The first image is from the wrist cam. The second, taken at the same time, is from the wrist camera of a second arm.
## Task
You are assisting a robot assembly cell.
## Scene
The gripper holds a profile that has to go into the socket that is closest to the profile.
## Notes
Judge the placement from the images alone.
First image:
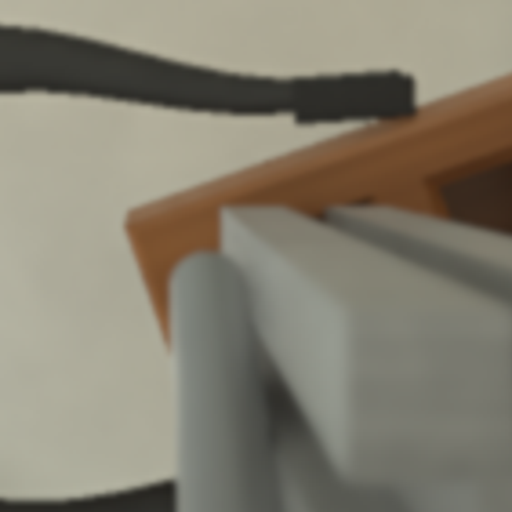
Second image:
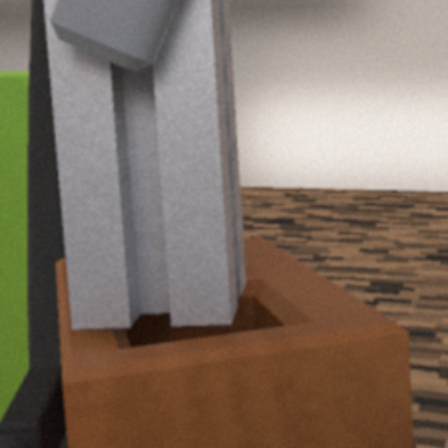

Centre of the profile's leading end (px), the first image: (303, 289)
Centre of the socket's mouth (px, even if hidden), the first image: (314, 323)
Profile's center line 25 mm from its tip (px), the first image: (339, 322)
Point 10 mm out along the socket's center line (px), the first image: (329, 337)
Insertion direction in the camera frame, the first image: [0.01, 0.03, 1.00]
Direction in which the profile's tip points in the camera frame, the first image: [0.02, 0.02, 1.00]
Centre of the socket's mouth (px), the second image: (200, 309)
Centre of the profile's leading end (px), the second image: (166, 303)
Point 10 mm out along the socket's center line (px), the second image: (195, 237)
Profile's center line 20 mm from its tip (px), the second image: (155, 157)
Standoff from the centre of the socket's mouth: 1 mm
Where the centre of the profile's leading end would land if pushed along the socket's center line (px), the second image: (167, 313)
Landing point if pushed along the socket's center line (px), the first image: (301, 287)
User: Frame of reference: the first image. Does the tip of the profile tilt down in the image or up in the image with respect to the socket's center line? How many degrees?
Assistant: 0 deg
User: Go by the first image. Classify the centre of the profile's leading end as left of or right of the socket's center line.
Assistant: Left
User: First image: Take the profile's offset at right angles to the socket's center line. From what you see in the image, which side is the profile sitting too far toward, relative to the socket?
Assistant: The left
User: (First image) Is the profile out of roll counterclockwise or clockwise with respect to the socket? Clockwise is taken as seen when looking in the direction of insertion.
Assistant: Clockwise
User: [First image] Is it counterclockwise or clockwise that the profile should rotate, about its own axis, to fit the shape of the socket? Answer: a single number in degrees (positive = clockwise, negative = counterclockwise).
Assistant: -20
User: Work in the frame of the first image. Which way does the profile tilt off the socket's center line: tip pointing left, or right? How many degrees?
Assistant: 0 deg
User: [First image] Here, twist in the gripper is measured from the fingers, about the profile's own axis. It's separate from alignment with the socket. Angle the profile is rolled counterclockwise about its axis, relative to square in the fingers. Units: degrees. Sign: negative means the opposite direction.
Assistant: 0
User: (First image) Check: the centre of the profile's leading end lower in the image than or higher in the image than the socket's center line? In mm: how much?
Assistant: 4 mm higher
